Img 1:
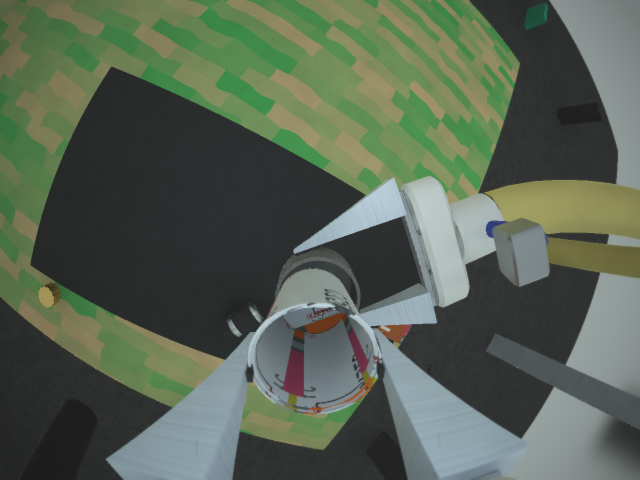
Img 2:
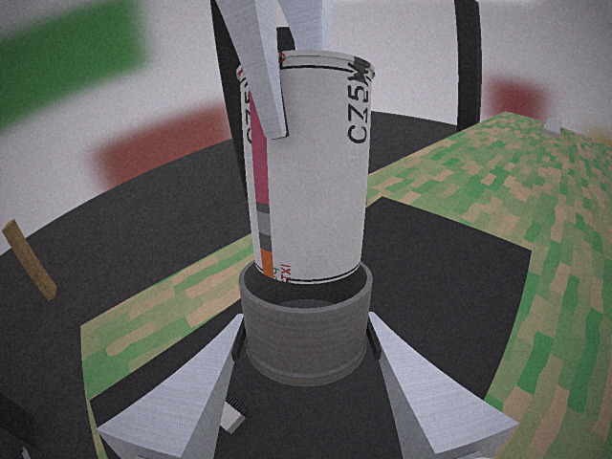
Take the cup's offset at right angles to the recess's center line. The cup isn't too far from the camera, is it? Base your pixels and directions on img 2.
Yes, it is.
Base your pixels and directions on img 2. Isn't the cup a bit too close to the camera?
No
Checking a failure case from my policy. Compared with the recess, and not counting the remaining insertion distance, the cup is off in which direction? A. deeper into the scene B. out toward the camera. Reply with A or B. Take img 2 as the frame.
A
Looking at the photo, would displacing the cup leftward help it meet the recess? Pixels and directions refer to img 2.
Yes
